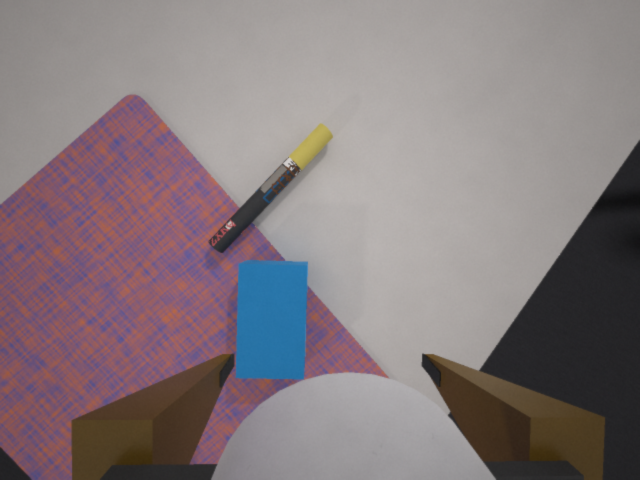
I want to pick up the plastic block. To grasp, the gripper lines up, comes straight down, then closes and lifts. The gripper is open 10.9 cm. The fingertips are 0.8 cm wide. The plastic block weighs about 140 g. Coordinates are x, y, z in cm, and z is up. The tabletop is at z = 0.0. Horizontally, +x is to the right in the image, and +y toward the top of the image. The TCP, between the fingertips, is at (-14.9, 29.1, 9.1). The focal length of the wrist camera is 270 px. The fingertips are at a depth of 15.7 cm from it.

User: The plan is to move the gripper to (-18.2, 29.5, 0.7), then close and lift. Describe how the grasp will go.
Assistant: It's held firmly, and lifts cleanly.

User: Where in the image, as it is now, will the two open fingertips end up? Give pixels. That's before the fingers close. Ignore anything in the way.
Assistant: (223, 311) and (346, 311)

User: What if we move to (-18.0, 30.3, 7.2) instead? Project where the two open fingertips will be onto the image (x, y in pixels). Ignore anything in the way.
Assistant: (194, 328) and (363, 329)
